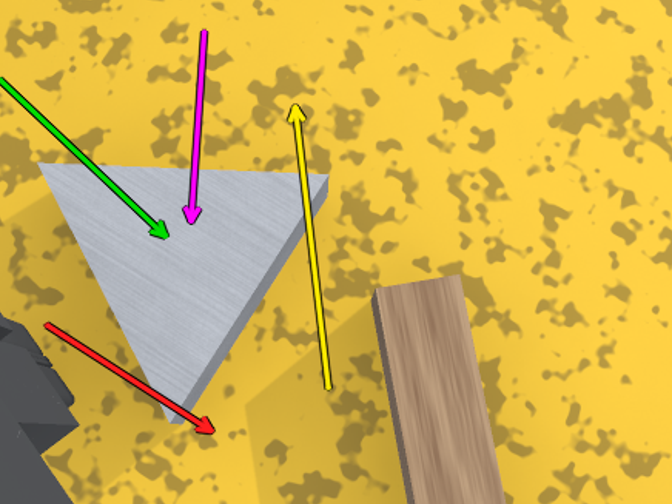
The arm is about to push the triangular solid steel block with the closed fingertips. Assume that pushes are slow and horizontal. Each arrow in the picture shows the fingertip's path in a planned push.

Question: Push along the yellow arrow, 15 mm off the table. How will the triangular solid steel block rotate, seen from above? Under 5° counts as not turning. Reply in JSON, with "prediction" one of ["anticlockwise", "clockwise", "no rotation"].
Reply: {"prediction": "anticlockwise"}

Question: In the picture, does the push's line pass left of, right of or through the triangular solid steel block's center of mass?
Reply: Right of it

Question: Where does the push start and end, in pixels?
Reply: From (328, 388) to (295, 107)
